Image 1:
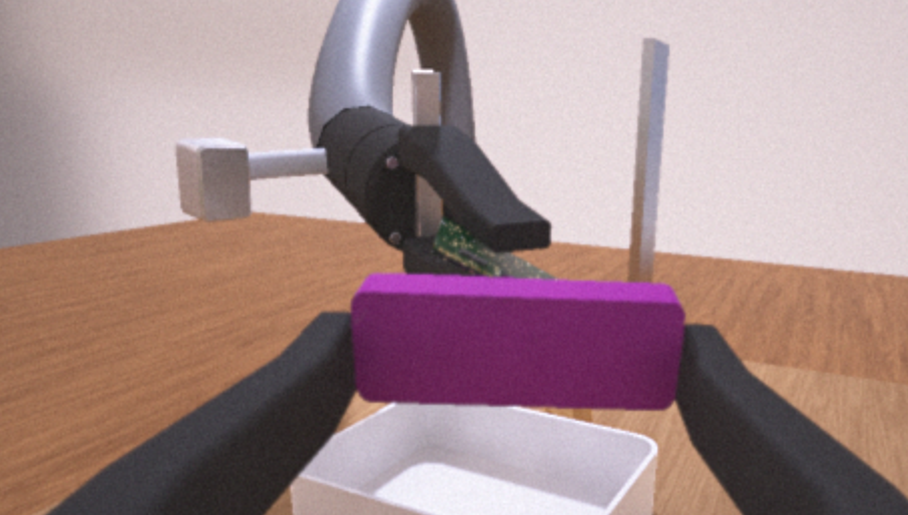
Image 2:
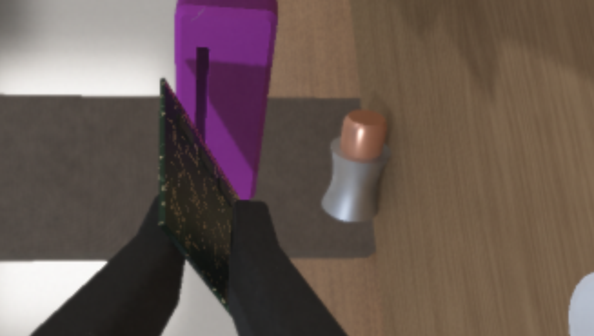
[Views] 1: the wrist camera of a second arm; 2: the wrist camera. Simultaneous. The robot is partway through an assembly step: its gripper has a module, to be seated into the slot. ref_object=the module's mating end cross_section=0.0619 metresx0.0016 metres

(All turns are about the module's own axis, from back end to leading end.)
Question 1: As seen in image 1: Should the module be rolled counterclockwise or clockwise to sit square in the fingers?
Counterclockwise
